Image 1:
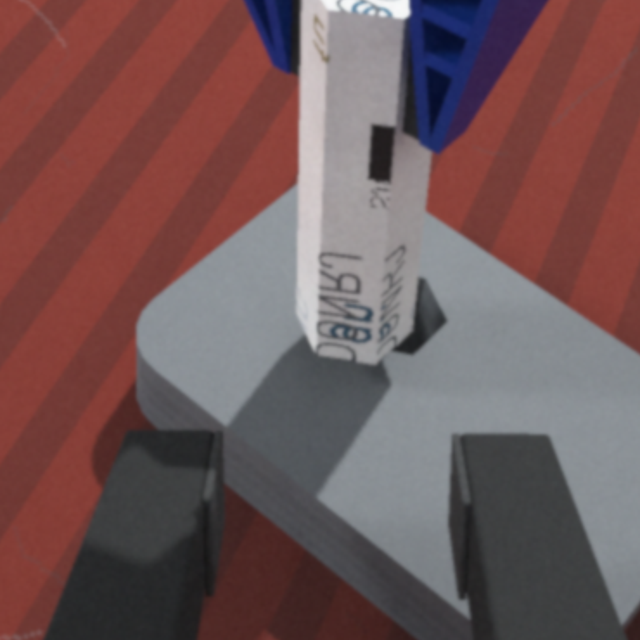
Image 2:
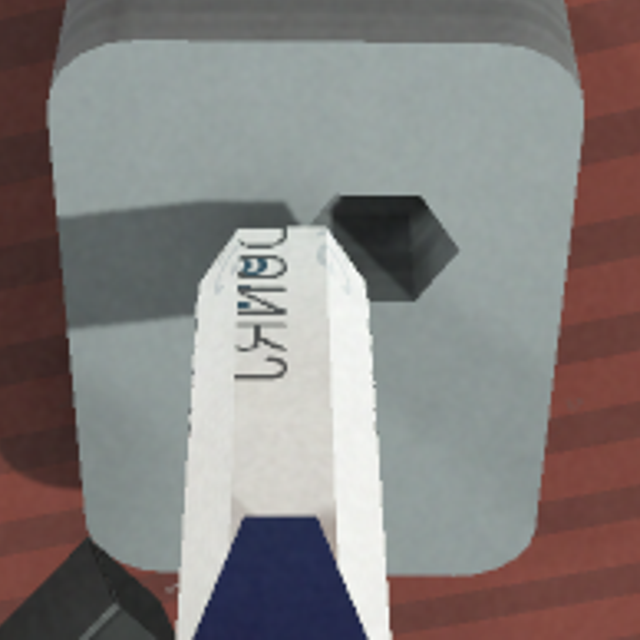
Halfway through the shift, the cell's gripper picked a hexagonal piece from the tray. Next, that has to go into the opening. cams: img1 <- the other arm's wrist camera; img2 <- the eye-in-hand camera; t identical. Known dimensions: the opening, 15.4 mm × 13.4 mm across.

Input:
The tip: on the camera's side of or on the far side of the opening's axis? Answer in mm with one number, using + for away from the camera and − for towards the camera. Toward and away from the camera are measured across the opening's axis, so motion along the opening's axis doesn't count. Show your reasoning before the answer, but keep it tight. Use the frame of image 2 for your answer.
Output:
Image 2: tip at (282, 285), opening at (375, 249)
Image 1: tip at (354, 322), opening at (391, 310)
Let g be the gap along the axis, d the offset away from image 2's camera, and s the offset to the right in image 2
s ≈ -8.4 mm
In image 2 it looks 2.9 mm out along the axis: 0.71 g + 0.7 d + 0.02 s = 2.9
In image 1 it looks -2.6 mm out along the axis: 0.62 g - 0.35 d + 0.7 s = -2.6
Solving: g = 4.9 mm, d = -0.6 mm
So: -0.6
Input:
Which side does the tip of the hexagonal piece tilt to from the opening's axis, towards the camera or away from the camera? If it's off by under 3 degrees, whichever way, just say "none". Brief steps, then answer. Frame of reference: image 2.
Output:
If it were straight, the hexagonal piece would be seen about 47° from end-on
It's seen about 40° from end-on
Its back end leans 47 - 40 = 7° towards the camera, so its tip points away from the camera
So: Away
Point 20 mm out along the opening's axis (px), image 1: (413, 211)
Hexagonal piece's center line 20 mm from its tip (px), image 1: (361, 208)
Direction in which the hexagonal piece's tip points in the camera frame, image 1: [-0.02, 0.69, 0.72]
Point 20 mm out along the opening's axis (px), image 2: (382, 429)
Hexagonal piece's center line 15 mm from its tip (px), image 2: (282, 409)
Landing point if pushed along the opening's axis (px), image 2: (283, 245)
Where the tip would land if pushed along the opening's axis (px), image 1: (349, 345)
